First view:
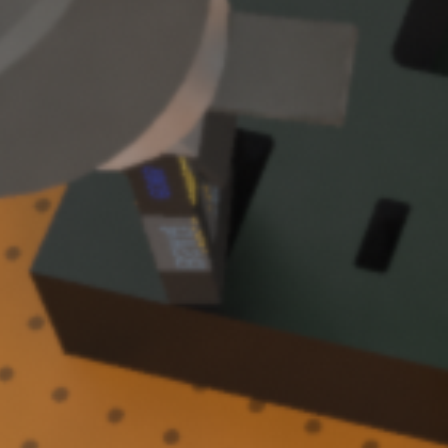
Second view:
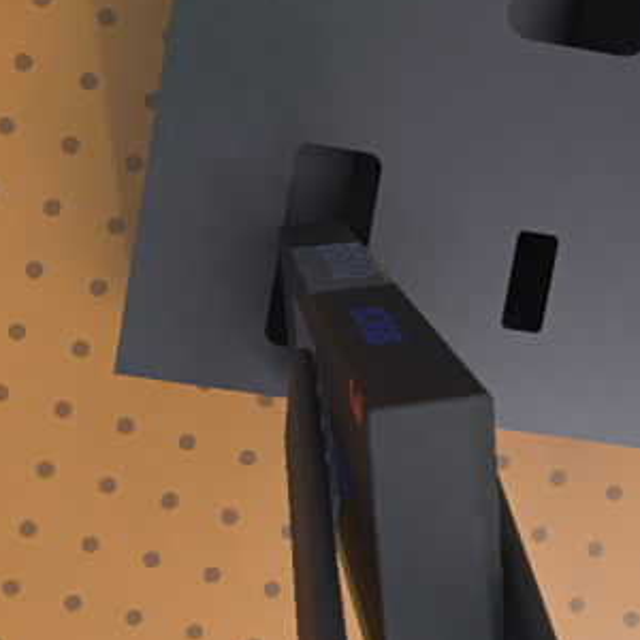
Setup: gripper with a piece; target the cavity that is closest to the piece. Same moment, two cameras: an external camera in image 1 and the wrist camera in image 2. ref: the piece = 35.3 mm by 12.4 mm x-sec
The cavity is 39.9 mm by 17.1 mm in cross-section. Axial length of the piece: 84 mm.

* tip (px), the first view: (201, 236)
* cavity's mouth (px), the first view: (216, 197)
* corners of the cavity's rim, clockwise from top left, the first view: (211, 121), (278, 136), (221, 276), (152, 260)
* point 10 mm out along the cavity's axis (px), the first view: (209, 175)
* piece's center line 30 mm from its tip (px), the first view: (184, 177)
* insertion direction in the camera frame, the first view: [0.03, 0.54, 0.84]
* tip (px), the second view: (318, 311)
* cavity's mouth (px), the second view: (323, 249)
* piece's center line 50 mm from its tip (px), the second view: (370, 422)
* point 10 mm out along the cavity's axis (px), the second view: (329, 258)
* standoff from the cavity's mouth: 1.5 mm
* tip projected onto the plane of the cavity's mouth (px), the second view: (317, 310)
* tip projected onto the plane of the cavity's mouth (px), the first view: (202, 239)

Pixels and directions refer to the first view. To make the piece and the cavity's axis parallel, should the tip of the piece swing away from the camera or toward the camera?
toward

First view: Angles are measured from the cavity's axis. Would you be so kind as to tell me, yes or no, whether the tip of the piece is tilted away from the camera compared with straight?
Yes

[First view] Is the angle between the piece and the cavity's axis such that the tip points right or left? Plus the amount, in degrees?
left, 1°

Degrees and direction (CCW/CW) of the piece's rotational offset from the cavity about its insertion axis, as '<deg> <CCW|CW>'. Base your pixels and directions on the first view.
15 CCW

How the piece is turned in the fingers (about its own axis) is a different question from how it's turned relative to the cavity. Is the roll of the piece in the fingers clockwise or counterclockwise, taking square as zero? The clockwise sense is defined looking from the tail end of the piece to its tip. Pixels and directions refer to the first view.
counterclockwise

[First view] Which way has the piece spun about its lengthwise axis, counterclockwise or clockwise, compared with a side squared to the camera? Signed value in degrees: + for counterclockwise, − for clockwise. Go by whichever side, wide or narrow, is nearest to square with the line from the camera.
-19

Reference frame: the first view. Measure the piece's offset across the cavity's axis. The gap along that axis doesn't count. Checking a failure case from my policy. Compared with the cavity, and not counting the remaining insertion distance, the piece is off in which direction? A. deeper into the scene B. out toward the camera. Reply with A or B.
B

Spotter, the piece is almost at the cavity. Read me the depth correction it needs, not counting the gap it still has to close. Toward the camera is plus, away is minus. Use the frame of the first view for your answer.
-10.3 mm
